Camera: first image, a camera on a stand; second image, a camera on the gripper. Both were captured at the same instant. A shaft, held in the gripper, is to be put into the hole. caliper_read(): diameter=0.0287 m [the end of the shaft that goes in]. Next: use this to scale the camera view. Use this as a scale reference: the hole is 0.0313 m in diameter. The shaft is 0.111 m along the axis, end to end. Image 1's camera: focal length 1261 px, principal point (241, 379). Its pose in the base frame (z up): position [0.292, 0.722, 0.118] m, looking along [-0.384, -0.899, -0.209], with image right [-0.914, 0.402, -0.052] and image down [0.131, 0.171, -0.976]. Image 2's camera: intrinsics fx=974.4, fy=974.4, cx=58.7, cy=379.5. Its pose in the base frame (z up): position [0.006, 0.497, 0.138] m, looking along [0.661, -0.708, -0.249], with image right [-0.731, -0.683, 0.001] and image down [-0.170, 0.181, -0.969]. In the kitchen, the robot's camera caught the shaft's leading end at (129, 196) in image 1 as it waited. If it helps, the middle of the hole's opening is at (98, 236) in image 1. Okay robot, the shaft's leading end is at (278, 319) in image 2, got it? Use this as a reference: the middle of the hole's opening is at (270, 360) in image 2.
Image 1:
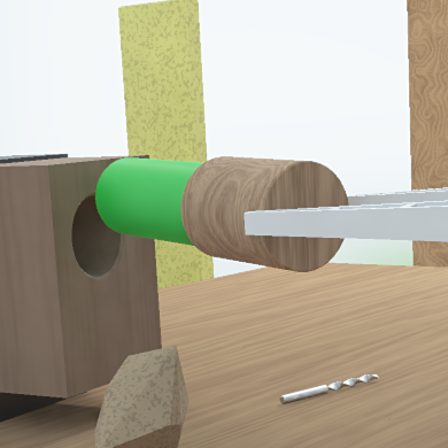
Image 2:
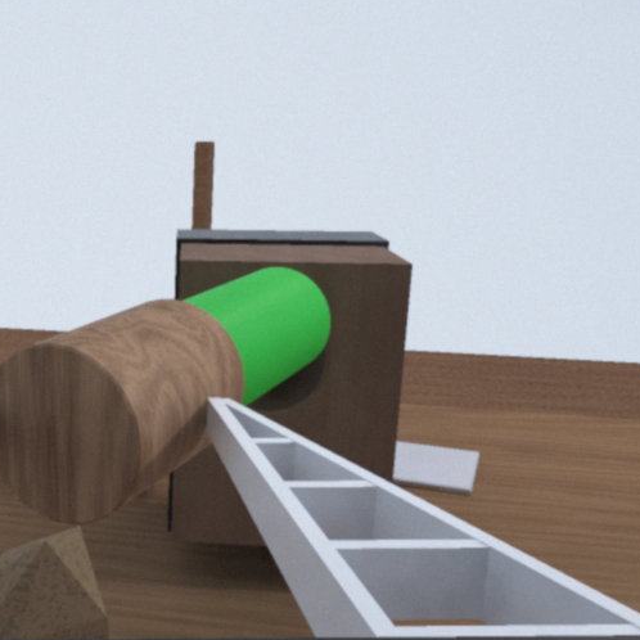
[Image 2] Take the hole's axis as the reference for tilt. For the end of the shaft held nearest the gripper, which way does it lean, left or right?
left
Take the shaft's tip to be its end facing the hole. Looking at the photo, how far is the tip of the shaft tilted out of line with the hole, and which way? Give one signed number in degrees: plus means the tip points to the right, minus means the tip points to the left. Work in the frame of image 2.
25°
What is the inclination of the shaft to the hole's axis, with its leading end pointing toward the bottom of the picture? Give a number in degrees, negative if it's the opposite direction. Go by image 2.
-2
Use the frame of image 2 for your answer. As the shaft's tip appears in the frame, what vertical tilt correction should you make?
Tip tilted down
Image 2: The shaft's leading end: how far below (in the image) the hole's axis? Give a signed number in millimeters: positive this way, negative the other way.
-15.0
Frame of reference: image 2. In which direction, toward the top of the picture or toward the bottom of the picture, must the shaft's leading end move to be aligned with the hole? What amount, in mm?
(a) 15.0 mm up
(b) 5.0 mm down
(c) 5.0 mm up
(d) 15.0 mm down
d
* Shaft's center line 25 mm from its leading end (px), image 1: (163, 200)
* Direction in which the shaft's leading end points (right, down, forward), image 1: [-0.56, -0.17, 0.81]
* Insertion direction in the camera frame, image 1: [-0.86, -0.06, 0.51]
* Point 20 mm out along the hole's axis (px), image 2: (276, 377)
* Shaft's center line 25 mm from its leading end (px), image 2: (242, 338)
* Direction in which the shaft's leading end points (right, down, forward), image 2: [0.54, -0.24, 0.81]
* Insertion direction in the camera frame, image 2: [0.13, -0.25, 0.96]
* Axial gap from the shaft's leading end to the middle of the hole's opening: 15.8 mm
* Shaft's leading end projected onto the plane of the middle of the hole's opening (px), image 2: (273, 309)
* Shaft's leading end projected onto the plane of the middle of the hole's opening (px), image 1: (95, 196)
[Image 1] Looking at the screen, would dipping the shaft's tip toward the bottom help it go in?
Yes
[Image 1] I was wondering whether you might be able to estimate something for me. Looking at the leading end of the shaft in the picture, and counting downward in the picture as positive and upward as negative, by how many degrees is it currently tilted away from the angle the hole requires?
-4°
